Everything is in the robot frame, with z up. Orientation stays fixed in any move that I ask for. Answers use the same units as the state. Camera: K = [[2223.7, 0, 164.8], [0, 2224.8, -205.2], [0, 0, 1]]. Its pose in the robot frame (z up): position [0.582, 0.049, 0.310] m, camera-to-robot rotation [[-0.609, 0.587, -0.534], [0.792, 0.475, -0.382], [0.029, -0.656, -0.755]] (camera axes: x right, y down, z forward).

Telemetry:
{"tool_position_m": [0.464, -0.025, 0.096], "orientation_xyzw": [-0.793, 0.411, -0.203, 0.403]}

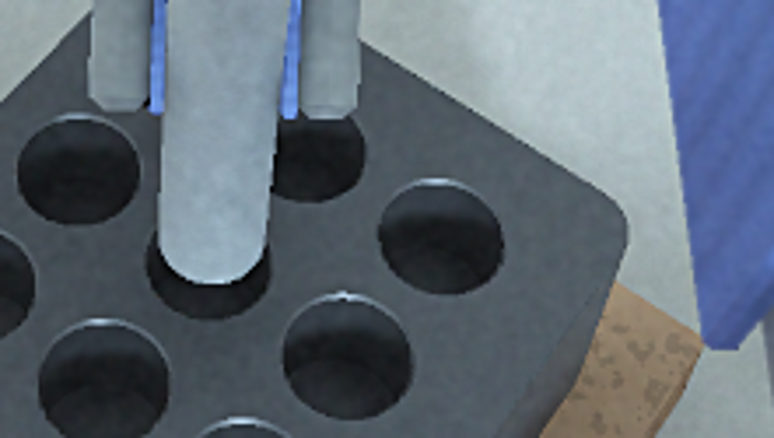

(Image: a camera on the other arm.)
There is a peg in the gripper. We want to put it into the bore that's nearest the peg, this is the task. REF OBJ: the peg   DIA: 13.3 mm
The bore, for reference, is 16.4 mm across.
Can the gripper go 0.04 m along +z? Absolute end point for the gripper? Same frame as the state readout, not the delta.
[0.464, -0.025, 0.136]

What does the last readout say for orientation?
[-0.793, 0.411, -0.203, 0.403]

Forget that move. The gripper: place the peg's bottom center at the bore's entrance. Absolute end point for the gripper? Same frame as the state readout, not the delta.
[0.463, -0.026, 0.089]
